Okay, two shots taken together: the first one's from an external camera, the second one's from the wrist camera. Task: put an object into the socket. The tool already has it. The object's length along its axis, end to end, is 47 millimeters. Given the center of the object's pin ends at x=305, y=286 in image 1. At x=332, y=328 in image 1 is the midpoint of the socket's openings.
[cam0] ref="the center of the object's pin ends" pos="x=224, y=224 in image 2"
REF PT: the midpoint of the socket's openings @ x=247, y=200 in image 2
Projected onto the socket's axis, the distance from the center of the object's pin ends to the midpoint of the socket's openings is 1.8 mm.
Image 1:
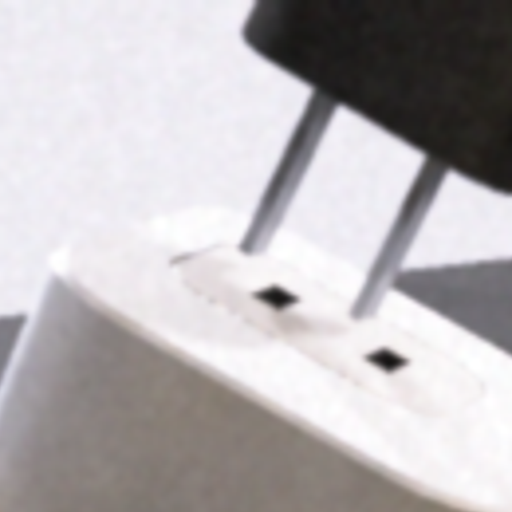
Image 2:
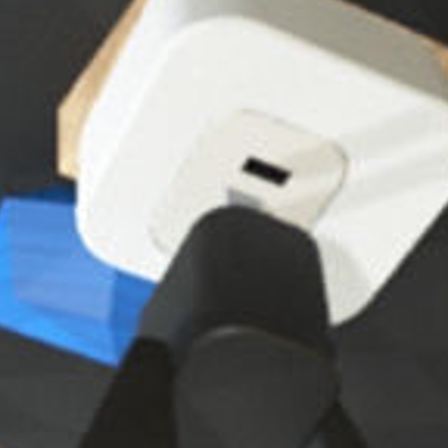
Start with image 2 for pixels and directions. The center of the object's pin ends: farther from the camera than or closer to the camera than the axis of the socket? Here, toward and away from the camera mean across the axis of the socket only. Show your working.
Image 2: tip at x=224, y=224, socket at x=247, y=200
Image 1: tip at x=305, y=286, socket at x=332, y=328
Let g be the gap along the axis, d the offset away from image 2's camera, and s the offset to the right in image 2
s ≈ -4.3 mm
In image 2 it looks 3.1 mm out along the axis: 0.59 g + 0.81 d + 0.02 s = 3.1
In image 1 it looks 2.6 mm out along the axis: 0.96 g - 0.1 d - 0.25 s = 2.6
Solving: g = 1.9 mm, d = 2.6 mm
=> Farther
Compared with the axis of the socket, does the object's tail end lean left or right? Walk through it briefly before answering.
Tip at x=224, y=224
30 mm back along its center line: x=227, y=340
If it were straight, that would be at x=239, y=348
The difference has a component of 10.8 px left
At about 7.0 px/mm, that's 10.8 / 7.0 = 1.5 mm
Its tail end leans asin(1.5 / 30) = 3° that way, so its tip points right
=> Left
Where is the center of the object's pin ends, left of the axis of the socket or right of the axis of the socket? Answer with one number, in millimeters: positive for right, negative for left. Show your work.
Tip at x=224, y=224, socket at x=247, y=200
Gap along the axis ≈ 1.8 mm
Pushed straight in, it lands at x=223, y=217
Its miss has a component of 26.2 px left
Scale that way ≈ 6.08 px/mm
Offset = 26.2 / 6.08 = 4.3 mm
=> -4.3
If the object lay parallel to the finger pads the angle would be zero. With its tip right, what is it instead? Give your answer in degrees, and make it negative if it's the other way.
4
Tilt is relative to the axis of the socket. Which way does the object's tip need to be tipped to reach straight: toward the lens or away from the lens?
Toward the lens, by 4°.
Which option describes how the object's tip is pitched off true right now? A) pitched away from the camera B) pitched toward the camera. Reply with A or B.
A
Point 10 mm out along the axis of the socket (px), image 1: x=372, y=238
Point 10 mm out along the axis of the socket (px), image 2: x=253, y=237
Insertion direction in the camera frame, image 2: [0.01, -0.62, 0.78]
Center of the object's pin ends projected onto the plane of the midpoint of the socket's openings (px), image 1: x=298, y=302
